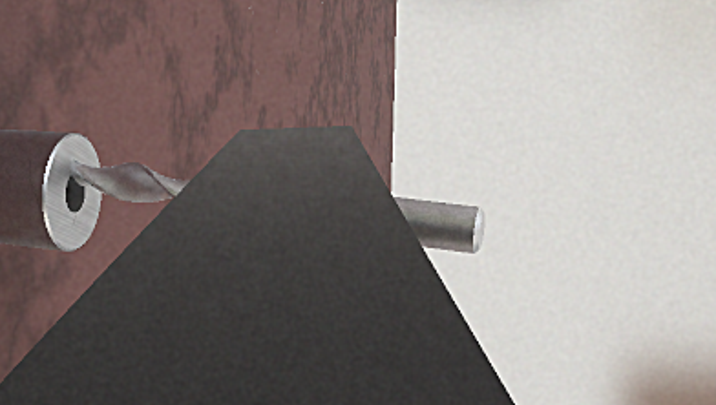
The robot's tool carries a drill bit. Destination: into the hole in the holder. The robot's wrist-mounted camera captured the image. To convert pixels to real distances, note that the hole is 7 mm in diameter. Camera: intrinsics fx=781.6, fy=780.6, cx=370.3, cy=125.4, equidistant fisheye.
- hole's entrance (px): (75, 192)
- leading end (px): (78, 173)
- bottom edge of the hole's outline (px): (74, 212)
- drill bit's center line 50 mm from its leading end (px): (356, 214)
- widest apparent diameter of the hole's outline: 41 px
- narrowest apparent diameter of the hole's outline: 20 px
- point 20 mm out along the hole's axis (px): (181, 200)
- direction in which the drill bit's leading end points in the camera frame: [-0.96, -0.10, 0.28]
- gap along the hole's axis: 0 mm
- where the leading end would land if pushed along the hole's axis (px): (76, 173)
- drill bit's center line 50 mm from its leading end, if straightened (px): (368, 190)

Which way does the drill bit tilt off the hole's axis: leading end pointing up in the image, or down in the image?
up

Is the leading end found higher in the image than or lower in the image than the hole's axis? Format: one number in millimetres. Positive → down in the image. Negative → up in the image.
-3

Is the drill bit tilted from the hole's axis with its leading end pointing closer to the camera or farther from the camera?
farther

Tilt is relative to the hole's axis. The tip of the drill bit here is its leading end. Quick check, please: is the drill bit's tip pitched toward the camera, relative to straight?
No
